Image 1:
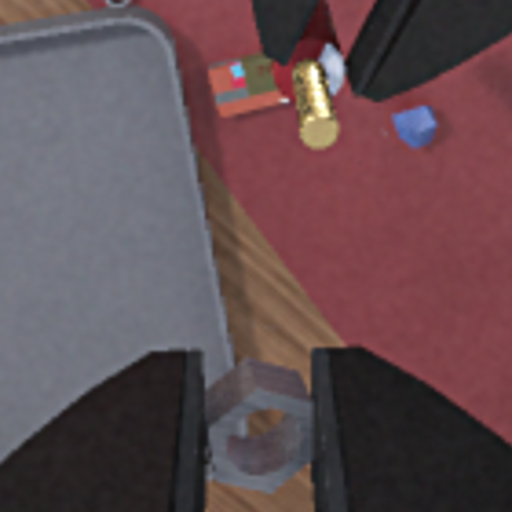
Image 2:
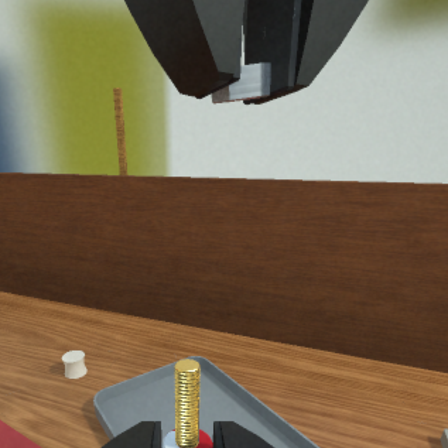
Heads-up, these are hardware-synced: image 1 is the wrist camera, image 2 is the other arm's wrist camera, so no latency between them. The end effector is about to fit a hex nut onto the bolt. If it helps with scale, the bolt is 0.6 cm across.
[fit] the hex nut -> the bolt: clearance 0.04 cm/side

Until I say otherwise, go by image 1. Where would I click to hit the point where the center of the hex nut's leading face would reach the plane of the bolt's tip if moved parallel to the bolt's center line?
[247, 130]
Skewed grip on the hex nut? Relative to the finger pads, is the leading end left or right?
left
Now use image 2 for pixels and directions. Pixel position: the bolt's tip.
[187, 364]
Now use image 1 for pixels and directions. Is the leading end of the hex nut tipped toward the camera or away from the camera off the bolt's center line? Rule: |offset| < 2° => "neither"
away
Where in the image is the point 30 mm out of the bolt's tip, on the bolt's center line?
[340, 253]
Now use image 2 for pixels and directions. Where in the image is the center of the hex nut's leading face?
[241, 99]
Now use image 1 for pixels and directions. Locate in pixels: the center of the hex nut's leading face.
[252, 405]
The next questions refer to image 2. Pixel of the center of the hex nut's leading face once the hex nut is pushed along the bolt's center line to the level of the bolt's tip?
[229, 356]
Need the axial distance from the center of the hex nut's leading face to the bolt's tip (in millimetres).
54.2 mm
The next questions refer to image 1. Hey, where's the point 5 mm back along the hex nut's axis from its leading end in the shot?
[264, 441]
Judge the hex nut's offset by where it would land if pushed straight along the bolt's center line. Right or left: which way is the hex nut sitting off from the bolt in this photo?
left
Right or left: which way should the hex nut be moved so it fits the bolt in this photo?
right
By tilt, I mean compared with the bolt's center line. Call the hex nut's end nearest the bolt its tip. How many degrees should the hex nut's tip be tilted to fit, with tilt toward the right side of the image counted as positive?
12°
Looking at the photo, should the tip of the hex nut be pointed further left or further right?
It should be pointed further right.
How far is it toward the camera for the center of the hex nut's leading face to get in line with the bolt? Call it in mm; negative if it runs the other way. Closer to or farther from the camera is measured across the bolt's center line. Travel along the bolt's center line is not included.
-1.6
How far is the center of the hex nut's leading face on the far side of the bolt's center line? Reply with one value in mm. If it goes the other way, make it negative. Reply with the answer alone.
-1.6
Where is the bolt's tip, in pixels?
[319, 132]
